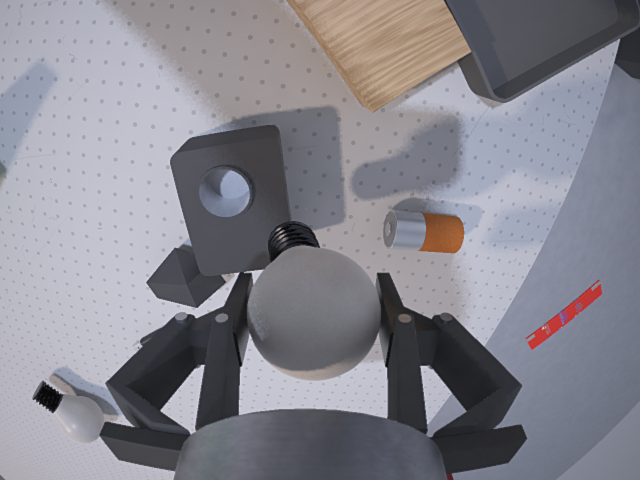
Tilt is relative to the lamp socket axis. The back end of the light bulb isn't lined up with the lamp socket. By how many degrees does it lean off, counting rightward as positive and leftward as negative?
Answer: +7°
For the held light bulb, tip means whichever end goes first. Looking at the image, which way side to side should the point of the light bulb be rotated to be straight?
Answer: Right
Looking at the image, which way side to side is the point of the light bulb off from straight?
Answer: Left
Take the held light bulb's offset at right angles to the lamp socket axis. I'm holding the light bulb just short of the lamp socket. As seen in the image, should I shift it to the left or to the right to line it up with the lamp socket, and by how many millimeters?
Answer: To the left, 38.1 mm
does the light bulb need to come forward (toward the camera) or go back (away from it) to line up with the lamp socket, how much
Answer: forward, 17.5 mm
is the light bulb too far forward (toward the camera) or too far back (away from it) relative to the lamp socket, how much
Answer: too far back, 17.5 mm
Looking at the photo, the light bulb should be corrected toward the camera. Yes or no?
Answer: Yes
